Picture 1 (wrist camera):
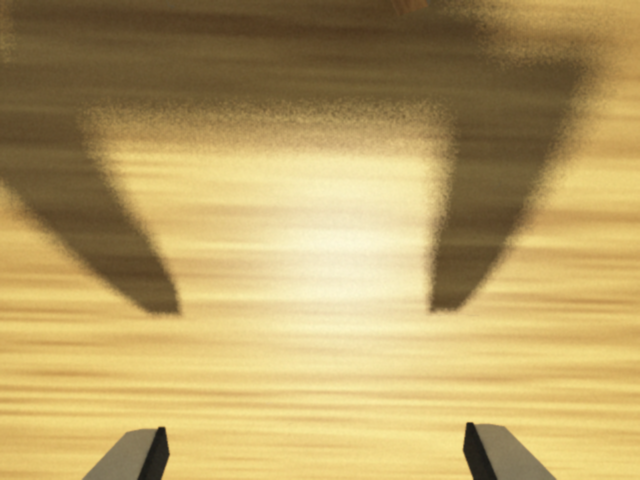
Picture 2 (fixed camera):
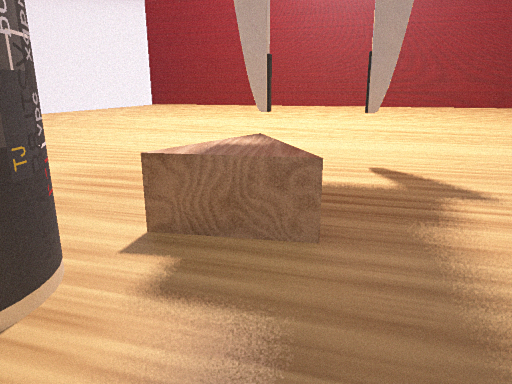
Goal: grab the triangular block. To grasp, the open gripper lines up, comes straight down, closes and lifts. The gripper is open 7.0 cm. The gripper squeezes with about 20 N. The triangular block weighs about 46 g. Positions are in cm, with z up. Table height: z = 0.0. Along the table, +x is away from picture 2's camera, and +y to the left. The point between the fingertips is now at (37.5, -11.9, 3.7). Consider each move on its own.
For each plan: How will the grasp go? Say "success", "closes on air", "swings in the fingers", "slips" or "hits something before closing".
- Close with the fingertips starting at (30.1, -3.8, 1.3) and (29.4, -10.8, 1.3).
closes on air
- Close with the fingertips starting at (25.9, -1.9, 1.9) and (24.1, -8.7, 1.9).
hits something before closing
